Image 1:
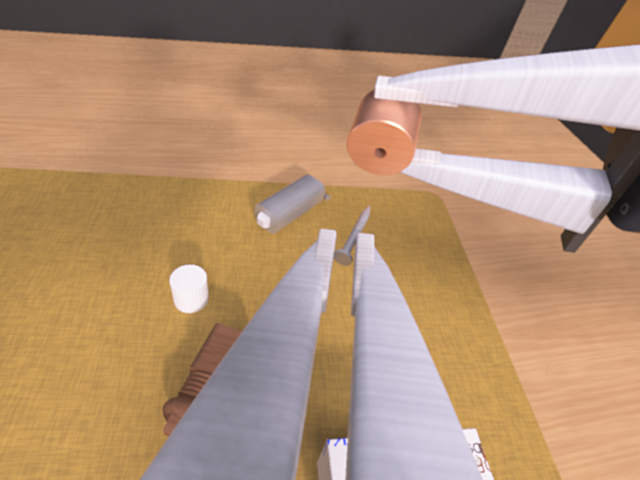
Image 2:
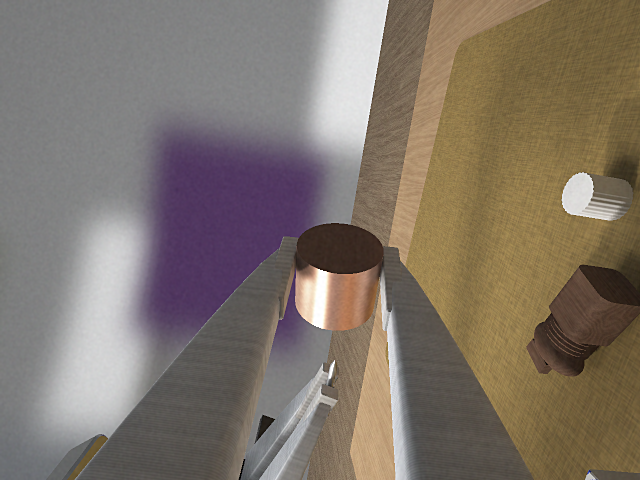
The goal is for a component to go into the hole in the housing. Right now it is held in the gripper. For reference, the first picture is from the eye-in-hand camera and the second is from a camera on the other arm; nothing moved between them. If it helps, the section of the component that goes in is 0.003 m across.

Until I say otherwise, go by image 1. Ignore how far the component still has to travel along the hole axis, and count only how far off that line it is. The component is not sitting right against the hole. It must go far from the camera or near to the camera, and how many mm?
Near to the camera, by 0.9 mm.
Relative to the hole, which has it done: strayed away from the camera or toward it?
away
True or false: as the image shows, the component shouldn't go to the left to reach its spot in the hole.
False
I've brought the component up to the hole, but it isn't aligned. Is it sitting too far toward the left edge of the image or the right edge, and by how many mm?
The right edge, 1.4 mm
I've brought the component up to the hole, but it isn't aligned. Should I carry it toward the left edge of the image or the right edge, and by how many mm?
The left edge, 1.4 mm
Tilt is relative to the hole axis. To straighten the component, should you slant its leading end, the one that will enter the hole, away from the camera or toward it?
toward
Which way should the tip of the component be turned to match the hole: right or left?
Left
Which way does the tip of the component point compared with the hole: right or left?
Right
